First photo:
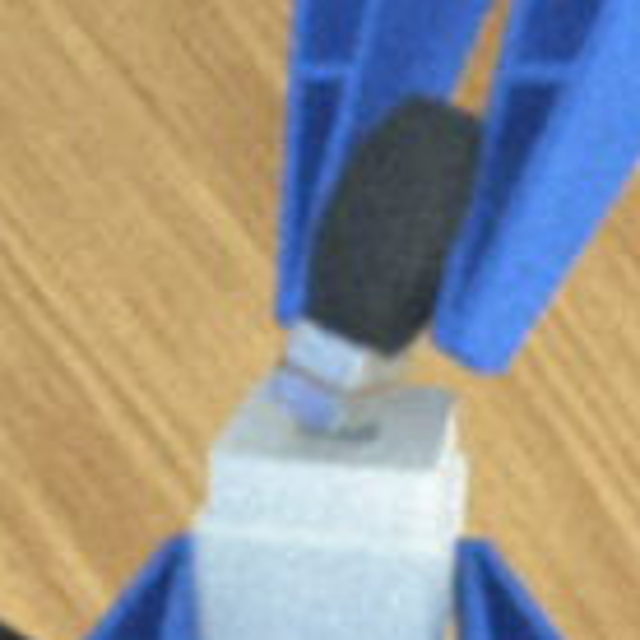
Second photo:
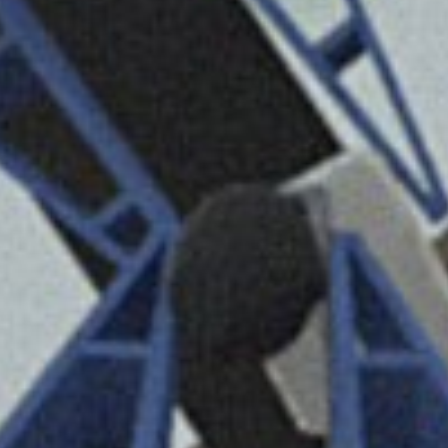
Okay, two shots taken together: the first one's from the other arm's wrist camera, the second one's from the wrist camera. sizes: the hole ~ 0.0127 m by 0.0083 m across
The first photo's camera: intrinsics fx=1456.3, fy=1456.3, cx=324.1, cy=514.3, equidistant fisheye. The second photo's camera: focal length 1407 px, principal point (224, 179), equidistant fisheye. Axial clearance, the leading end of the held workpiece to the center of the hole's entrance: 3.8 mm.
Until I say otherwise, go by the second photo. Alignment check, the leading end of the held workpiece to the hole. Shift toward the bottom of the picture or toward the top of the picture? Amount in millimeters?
down, 7 mm

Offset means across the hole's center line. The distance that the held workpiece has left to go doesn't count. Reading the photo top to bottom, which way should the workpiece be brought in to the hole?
Toward the bottom

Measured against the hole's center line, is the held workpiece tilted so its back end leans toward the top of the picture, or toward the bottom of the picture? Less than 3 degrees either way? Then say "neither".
down

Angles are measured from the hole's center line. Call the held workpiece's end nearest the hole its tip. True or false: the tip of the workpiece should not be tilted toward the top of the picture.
True

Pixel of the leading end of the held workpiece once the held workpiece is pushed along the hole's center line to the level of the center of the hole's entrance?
(307, 237)

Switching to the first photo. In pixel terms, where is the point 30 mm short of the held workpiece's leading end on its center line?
(444, 110)

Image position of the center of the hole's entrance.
(340, 418)

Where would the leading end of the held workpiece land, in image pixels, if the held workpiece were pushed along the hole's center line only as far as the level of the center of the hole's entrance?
(327, 444)

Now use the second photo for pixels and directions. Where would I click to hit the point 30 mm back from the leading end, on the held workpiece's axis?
(201, 302)

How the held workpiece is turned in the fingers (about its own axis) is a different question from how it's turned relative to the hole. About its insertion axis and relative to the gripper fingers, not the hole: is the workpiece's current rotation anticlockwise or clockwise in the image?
anticlockwise

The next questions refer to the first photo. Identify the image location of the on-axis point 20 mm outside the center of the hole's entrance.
(349, 223)

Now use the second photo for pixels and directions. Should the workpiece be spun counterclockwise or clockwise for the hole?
Counterclockwise

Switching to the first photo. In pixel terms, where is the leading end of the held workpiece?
(328, 407)

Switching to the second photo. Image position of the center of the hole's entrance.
(338, 296)

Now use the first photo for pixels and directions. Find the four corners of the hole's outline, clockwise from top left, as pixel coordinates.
(311, 395), (389, 402), (373, 444), (288, 436)

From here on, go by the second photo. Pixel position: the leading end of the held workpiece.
(304, 238)

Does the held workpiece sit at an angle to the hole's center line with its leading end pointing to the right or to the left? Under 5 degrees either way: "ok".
right

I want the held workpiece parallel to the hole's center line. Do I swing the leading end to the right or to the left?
left
